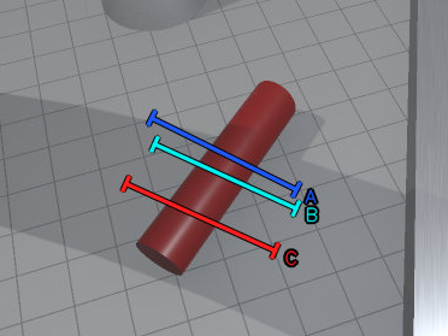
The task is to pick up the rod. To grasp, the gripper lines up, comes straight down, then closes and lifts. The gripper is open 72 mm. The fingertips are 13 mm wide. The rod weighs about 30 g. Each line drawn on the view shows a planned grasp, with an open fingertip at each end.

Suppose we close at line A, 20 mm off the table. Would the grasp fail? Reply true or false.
true
